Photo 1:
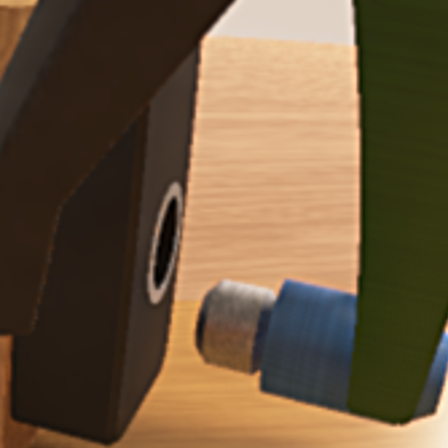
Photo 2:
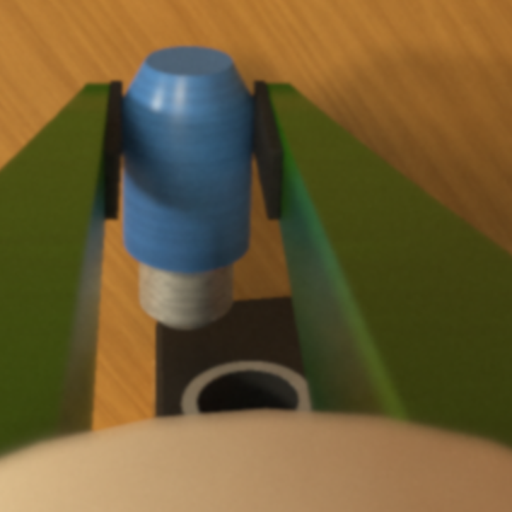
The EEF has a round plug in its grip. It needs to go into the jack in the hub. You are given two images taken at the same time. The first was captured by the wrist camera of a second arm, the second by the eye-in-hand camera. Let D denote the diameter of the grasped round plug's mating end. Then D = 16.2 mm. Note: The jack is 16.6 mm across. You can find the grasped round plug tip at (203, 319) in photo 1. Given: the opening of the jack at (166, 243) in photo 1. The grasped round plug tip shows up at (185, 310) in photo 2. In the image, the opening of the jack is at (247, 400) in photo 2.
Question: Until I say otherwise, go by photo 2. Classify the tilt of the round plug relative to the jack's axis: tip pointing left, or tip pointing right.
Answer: left
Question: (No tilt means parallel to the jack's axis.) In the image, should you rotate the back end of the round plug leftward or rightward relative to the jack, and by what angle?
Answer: Leftward, 5°
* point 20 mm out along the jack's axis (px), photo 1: (279, 266)
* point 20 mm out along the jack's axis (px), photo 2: (240, 291)
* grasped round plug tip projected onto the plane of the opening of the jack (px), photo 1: (168, 311)
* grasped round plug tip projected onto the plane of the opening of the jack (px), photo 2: (188, 345)
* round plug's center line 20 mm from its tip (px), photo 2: (187, 207)
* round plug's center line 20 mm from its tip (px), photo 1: (306, 343)
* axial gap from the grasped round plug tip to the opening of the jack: 7.1 mm
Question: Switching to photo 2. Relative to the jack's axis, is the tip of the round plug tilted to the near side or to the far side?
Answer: far side
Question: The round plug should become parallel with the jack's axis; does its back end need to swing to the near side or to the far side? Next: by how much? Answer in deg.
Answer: 2 deg to the far side
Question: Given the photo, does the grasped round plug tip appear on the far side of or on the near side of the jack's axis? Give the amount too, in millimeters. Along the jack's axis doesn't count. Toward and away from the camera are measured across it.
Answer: 16.7 mm to the far side
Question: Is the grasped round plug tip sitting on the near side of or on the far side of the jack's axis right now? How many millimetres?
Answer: 16.7 mm to the far side
